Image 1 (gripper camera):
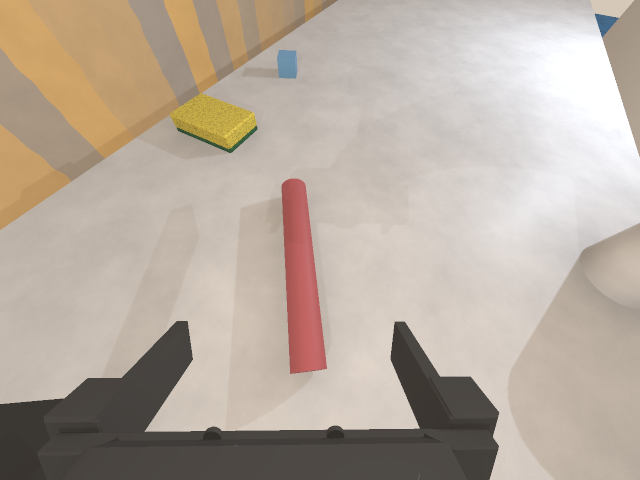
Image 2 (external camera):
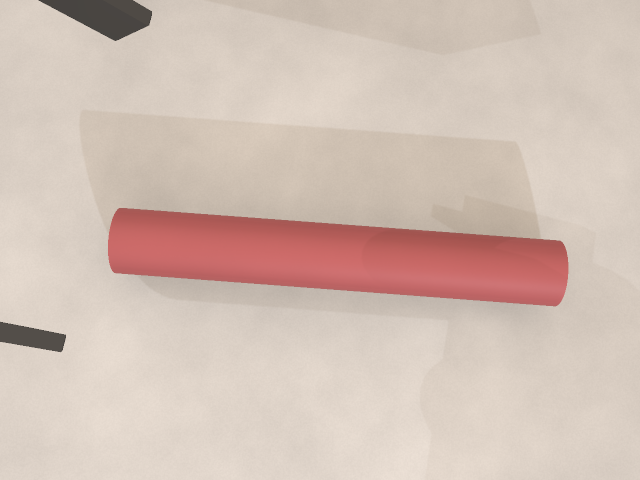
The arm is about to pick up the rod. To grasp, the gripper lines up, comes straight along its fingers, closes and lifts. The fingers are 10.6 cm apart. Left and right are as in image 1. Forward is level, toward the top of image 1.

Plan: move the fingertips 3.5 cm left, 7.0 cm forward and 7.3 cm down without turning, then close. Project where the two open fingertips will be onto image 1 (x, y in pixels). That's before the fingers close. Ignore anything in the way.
(209, 269) and (321, 270)

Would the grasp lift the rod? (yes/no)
yes

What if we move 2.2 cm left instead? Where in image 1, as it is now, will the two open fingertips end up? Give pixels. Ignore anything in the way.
(147, 339) and (350, 339)

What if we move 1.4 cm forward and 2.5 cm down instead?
(214, 322) and (377, 322)
